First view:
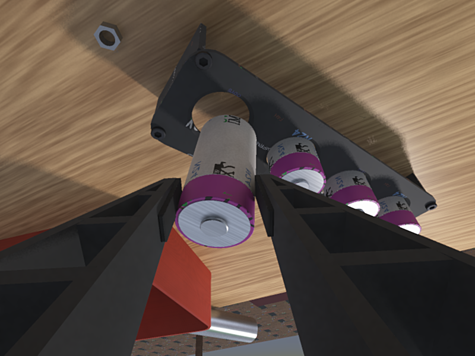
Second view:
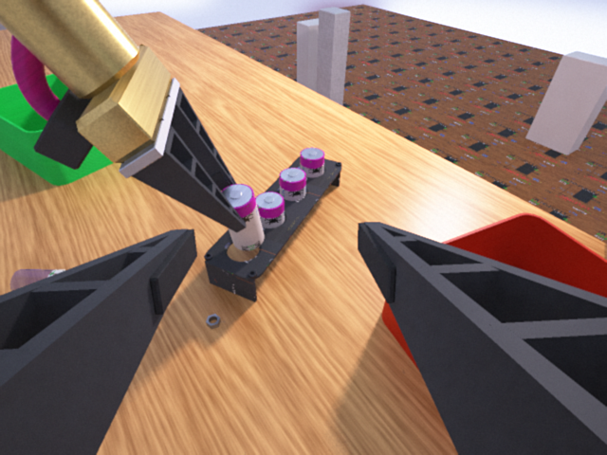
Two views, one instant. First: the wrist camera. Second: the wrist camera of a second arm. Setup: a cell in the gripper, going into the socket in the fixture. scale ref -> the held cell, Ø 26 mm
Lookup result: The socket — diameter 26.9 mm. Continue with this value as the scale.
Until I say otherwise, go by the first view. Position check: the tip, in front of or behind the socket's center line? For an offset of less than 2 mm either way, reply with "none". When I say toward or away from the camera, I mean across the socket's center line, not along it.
Behind
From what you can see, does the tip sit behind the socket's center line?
Yes
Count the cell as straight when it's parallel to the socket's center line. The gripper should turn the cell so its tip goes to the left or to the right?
So the tip goes to the left.
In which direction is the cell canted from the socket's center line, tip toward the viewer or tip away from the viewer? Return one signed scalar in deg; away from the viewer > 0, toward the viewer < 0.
6.0
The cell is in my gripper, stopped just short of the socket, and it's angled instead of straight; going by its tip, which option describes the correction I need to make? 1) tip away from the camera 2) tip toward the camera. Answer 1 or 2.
2
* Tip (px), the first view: (228, 139)
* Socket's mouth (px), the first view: (220, 119)
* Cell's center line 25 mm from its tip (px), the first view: (222, 175)
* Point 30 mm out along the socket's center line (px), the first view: (222, 164)
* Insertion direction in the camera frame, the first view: [-0.06, -0.73, 0.68]
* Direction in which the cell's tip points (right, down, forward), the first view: [0.06, -0.66, 0.75]
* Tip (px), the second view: (248, 238)
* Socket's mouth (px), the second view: (243, 248)
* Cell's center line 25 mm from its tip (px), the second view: (242, 218)
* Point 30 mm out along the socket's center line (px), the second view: (239, 221)
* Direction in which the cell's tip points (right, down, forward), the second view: [0.07, 0.65, 0.76]
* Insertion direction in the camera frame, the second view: [-0.01, 0.75, 0.66]
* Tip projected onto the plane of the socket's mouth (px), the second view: (249, 245)
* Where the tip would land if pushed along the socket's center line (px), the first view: (227, 128)
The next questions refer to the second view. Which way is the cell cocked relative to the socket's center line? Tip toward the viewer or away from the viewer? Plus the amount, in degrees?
6.8 deg away
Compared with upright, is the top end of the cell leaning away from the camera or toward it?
toward
